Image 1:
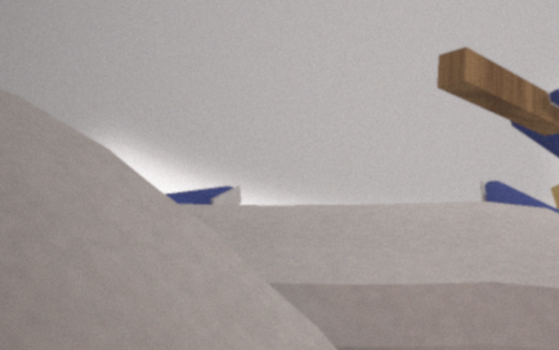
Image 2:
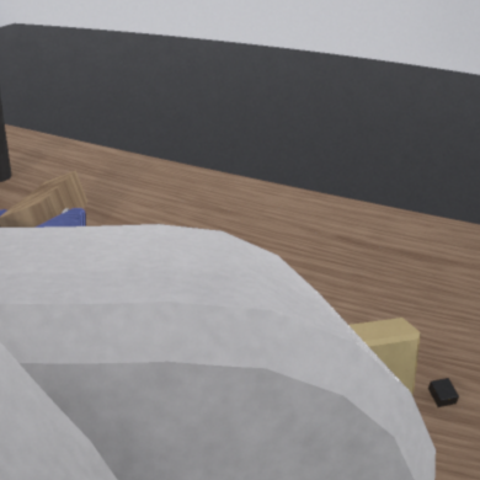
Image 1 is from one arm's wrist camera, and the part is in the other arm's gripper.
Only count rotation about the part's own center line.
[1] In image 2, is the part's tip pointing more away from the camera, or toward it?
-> Away

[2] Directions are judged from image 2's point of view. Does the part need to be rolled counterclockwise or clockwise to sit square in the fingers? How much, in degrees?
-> 19 degrees clockwise
